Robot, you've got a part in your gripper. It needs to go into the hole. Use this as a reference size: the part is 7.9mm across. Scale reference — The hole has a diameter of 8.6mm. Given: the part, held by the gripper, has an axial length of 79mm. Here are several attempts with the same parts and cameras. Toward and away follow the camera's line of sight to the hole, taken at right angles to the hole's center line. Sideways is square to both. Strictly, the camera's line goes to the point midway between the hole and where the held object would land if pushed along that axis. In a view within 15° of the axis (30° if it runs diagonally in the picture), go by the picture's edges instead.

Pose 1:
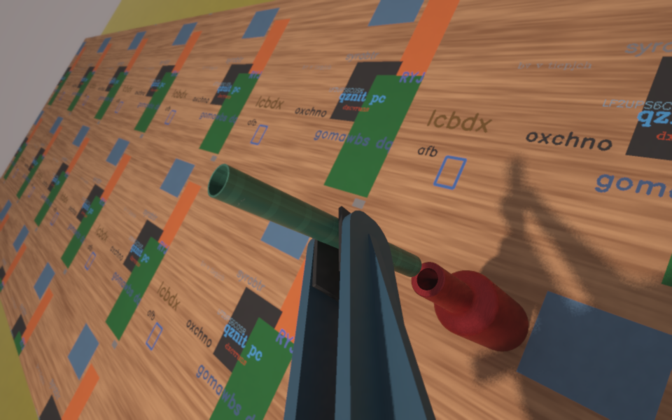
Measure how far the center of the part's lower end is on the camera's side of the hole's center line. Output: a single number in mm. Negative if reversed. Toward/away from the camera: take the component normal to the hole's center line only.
+0.9
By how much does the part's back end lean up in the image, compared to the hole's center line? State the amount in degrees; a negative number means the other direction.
-5
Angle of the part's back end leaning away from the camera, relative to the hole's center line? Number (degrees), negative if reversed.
+3
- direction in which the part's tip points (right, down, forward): [0.66, 0.33, 0.68]

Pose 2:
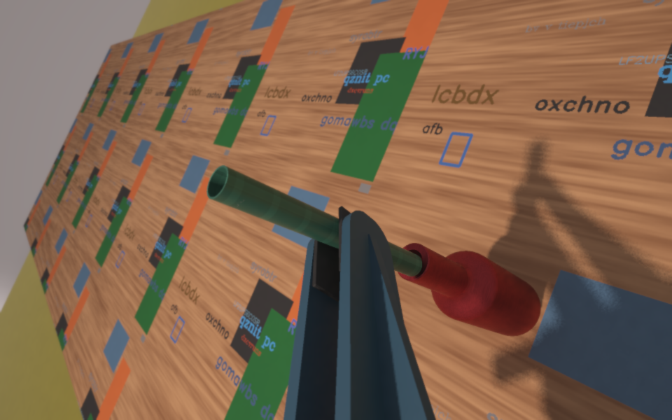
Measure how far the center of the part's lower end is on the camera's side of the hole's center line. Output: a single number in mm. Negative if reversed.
+1.8
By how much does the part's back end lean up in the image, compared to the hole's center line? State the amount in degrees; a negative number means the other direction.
-1
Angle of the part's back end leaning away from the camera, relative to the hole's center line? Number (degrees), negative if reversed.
0
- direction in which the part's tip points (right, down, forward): [0.66, 0.33, 0.67]

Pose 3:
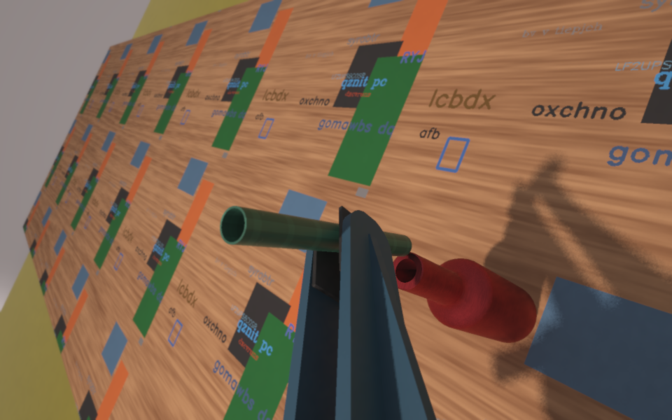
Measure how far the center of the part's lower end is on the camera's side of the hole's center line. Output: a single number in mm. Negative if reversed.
-5.1
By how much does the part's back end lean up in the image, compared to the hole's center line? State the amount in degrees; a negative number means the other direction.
-9
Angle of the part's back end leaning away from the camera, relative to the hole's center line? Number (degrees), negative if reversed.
-12
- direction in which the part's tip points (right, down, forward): [0.57, 0.13, 0.81]
